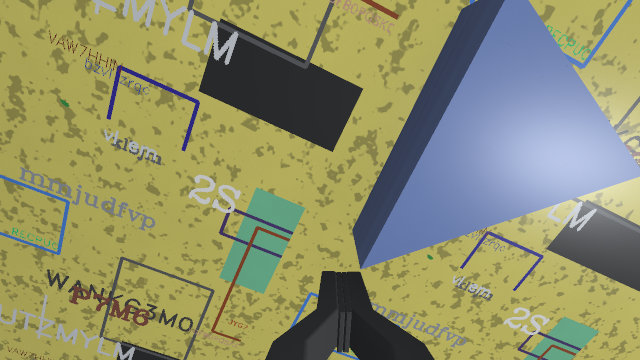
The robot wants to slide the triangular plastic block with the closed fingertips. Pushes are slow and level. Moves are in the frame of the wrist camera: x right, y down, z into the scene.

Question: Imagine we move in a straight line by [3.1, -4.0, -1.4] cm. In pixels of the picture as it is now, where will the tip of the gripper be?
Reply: [420, 204]

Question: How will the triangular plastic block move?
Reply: It slides, and turns clockwise by about 25° (seen from above).

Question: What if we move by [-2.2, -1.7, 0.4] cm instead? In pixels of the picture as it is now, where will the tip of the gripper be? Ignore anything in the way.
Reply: [292, 251]
